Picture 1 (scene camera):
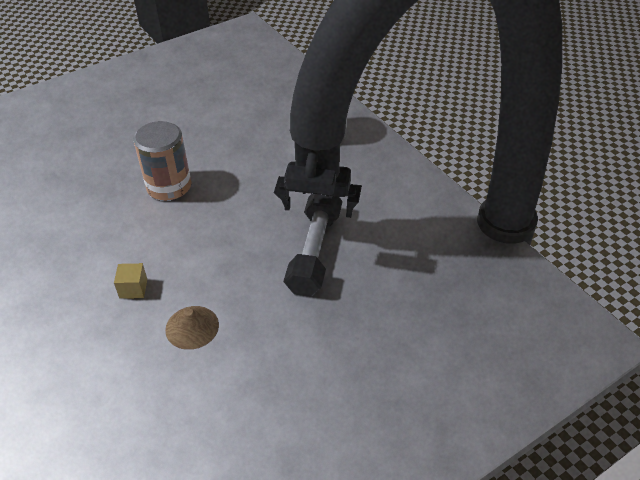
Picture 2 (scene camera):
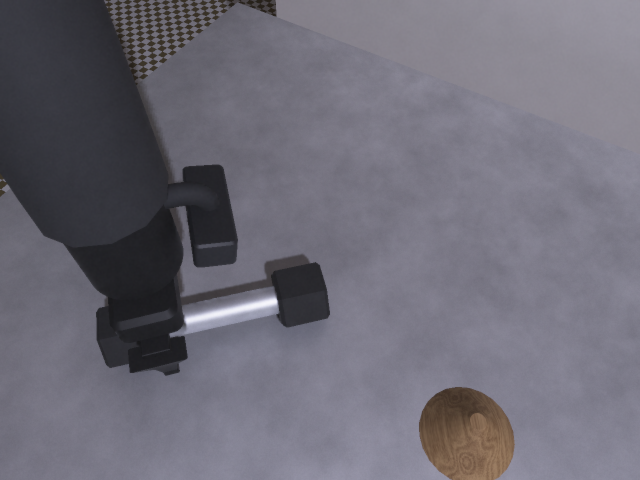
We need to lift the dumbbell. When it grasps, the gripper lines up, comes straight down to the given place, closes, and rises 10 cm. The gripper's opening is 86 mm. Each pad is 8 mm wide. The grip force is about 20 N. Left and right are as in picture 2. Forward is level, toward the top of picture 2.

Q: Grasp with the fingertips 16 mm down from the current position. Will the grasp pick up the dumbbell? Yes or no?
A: No
